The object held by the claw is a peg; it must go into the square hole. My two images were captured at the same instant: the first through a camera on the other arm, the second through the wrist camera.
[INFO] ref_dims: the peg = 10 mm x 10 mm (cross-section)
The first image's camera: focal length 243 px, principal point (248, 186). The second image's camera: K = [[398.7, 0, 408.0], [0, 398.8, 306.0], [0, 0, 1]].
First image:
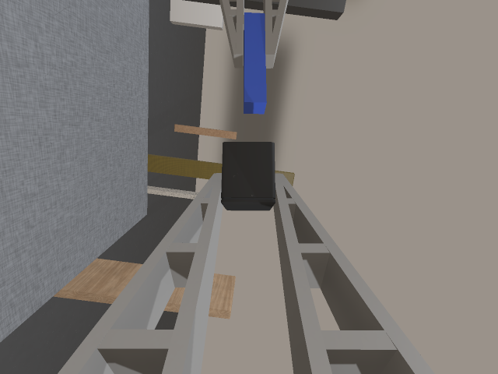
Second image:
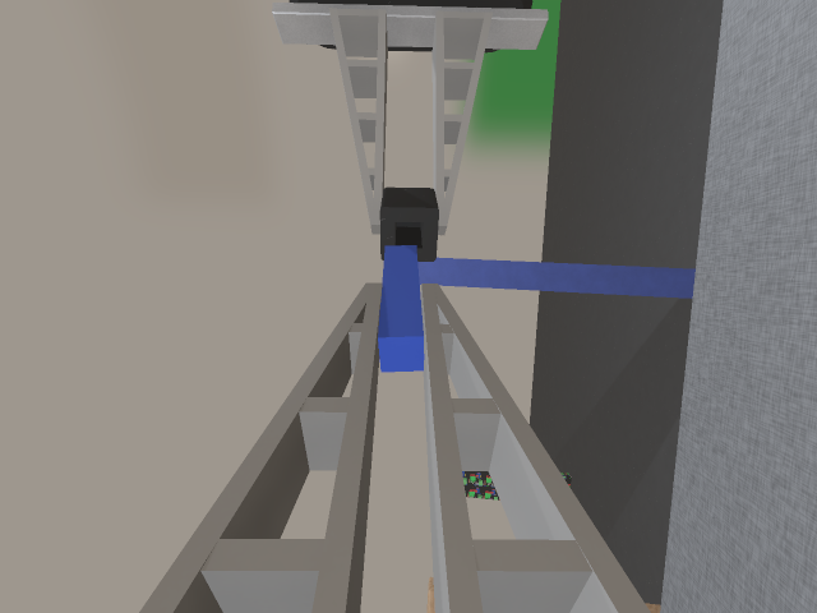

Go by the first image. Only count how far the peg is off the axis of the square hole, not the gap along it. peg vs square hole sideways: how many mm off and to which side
2.7 mm, right
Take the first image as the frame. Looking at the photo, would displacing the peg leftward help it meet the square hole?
Yes
